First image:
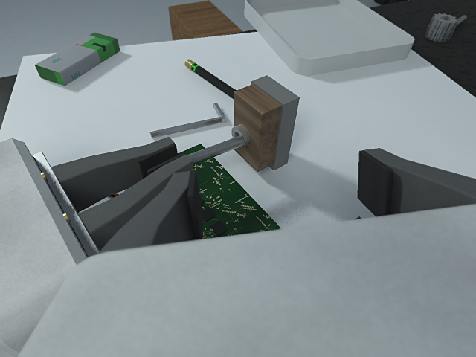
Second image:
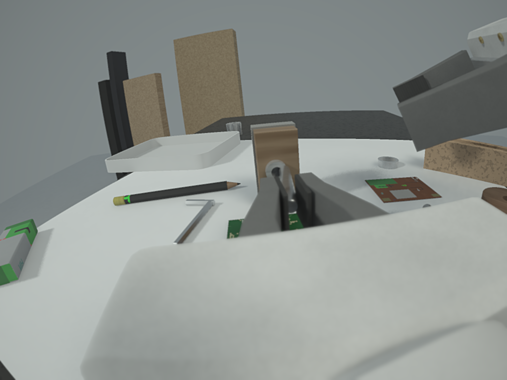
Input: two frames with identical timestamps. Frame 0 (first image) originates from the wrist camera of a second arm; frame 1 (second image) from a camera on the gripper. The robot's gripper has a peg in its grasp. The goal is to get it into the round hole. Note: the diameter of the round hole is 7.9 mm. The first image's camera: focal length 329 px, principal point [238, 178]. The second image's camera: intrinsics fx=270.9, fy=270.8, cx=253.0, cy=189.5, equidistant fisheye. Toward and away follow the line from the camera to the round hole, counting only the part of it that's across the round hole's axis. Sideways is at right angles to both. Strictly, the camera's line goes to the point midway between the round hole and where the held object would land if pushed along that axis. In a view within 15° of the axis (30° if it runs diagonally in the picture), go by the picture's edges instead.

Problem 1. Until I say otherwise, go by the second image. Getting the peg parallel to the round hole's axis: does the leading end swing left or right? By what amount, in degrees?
left, 5.1°

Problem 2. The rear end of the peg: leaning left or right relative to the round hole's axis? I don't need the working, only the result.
left
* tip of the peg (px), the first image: [241, 140]
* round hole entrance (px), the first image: [237, 137]
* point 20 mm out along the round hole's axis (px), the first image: [214, 148]
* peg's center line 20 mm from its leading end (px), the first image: [216, 150]
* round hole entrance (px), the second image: [276, 172]
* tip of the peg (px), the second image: [284, 170]
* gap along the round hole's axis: 0.5 mm
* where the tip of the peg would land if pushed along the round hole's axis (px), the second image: [284, 170]
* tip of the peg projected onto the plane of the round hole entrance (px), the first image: [242, 140]

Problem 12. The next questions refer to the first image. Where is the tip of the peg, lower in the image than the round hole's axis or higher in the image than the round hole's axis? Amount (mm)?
lower, 3.4 mm

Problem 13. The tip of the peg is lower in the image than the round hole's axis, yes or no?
yes
